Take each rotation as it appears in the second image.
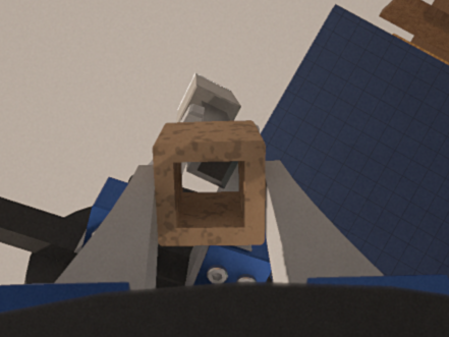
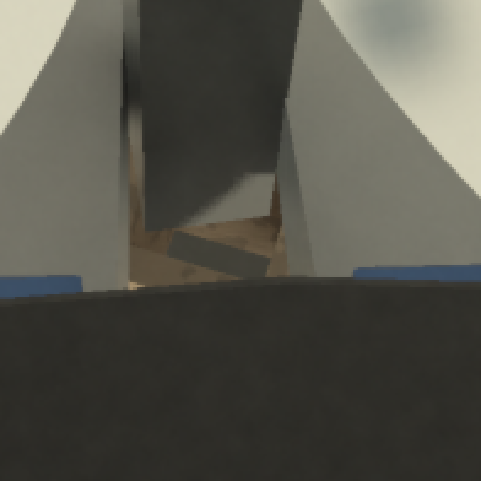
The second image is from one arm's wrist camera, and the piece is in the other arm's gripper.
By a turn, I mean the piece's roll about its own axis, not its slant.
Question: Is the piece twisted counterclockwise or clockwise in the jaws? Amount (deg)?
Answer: 0.0°
